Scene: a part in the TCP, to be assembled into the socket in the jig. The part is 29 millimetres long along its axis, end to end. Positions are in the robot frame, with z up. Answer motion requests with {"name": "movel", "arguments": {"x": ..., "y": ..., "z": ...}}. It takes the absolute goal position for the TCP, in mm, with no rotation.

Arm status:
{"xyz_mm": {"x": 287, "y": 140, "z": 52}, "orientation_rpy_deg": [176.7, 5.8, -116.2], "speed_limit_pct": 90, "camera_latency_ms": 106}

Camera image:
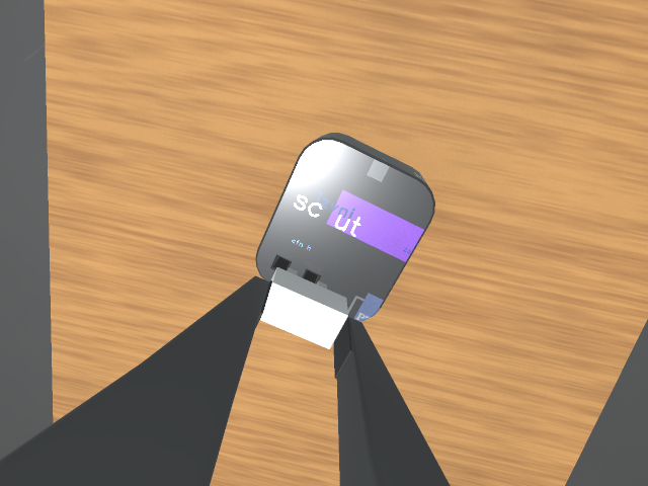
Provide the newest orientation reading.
[176.7, 5.8, -116.2]
